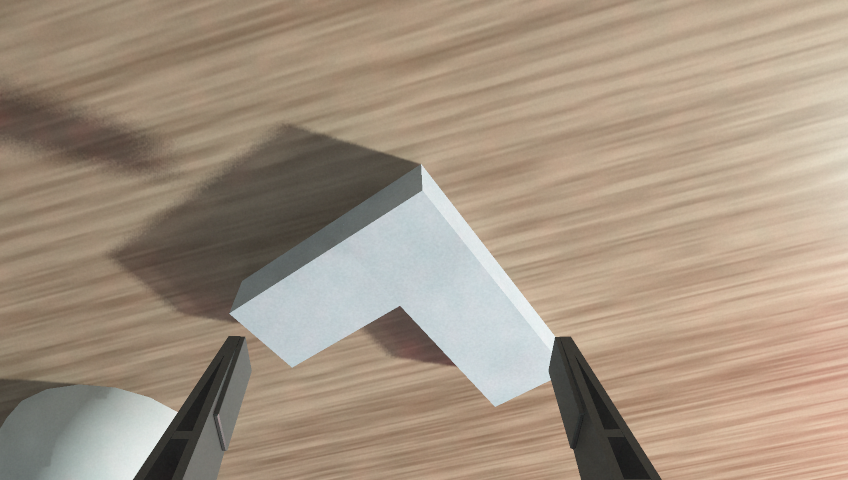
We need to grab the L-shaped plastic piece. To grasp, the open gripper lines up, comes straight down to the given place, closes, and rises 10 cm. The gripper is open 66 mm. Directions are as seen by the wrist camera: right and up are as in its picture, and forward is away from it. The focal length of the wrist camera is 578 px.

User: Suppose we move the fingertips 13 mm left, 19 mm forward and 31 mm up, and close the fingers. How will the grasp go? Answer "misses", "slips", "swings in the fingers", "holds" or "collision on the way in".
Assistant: slips
